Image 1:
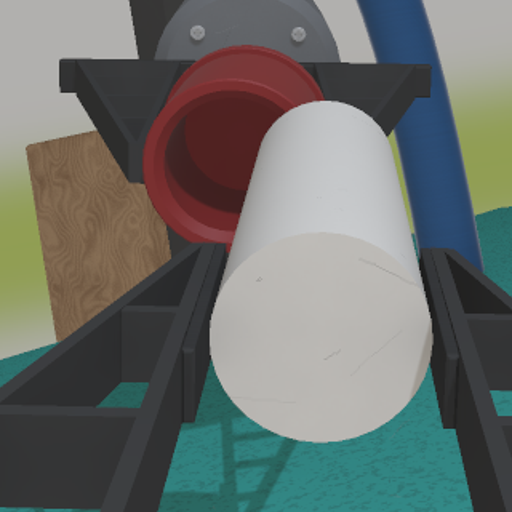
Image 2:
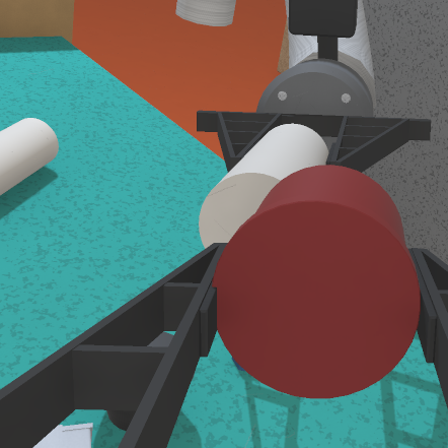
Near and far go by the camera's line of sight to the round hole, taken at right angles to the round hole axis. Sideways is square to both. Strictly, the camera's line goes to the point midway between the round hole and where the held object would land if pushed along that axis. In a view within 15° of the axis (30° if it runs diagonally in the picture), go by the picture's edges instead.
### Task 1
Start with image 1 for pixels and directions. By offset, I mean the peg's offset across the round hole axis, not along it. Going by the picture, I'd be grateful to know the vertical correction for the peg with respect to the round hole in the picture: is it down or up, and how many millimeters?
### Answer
Down, 0.6 mm
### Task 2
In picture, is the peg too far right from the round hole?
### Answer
Yes
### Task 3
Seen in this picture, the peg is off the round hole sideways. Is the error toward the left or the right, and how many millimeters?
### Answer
Toward the right, 20.5 mm
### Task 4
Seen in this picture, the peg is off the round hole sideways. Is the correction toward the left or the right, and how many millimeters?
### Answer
Toward the left, 20.5 mm
